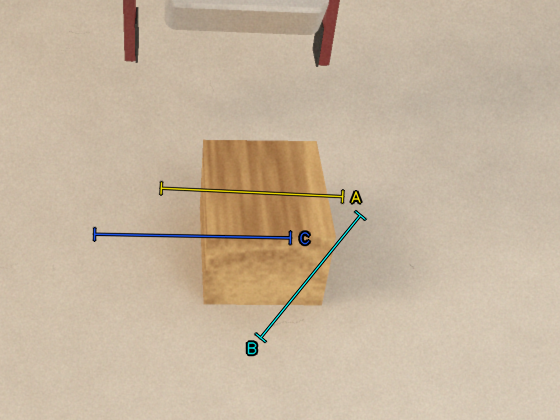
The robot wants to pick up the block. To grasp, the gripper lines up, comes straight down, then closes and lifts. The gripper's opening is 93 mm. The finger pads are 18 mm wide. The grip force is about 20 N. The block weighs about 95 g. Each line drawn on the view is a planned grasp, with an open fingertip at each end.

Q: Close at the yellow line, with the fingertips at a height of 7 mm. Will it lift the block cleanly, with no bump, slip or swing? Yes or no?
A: Yes
